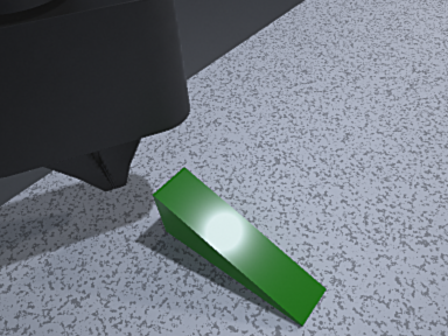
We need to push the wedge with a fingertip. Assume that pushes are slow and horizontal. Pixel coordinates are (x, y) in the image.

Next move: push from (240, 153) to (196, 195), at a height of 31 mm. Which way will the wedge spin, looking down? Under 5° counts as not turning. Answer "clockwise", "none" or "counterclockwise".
counterclockwise
